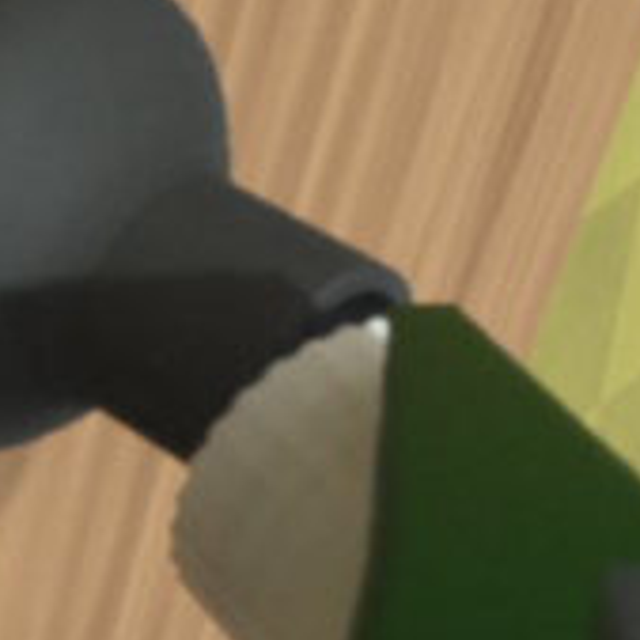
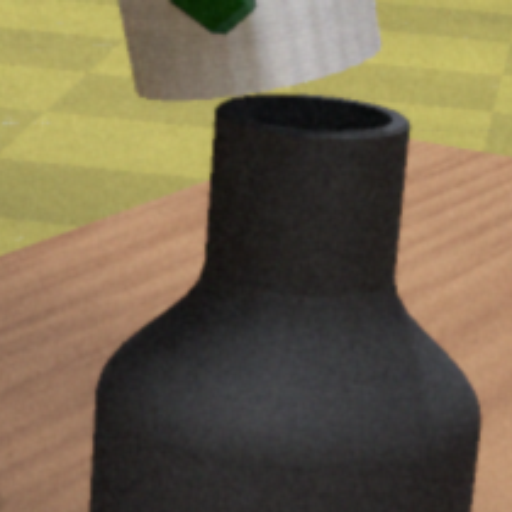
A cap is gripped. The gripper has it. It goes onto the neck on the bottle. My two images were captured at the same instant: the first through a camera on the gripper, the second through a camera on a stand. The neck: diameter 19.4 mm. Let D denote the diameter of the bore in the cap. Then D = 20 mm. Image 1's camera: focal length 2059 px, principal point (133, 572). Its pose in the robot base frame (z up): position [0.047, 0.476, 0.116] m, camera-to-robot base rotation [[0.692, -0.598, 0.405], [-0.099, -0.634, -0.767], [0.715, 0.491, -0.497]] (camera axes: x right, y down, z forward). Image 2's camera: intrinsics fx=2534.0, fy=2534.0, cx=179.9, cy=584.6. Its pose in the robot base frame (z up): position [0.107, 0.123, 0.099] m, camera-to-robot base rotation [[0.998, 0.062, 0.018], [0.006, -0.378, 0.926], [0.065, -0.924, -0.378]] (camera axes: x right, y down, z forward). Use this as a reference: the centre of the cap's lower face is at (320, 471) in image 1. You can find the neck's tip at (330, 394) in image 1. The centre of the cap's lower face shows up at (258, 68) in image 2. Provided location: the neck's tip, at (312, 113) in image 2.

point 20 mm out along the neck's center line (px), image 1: (564, 531)
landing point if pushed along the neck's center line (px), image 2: (254, 109)
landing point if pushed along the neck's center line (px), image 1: (276, 443)

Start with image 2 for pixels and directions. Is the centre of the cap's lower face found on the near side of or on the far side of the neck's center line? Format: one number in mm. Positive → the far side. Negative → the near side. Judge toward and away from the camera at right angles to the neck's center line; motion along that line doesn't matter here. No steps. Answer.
-0.5

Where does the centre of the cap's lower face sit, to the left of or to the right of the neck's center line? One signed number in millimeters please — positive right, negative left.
-5.7

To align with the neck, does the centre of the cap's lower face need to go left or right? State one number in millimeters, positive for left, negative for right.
-5.7
